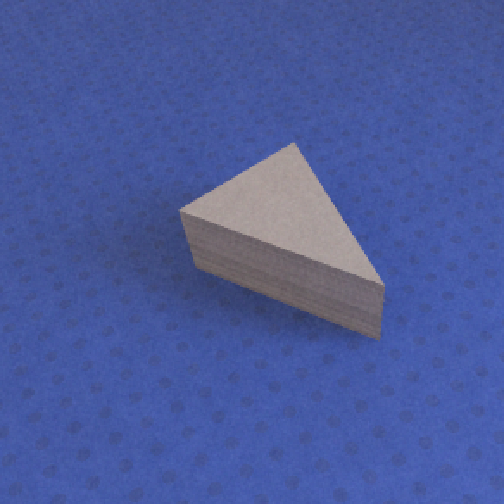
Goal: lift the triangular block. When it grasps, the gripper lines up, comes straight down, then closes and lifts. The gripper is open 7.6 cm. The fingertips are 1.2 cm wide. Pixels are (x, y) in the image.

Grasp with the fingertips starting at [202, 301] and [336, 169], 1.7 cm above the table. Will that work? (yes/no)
yes
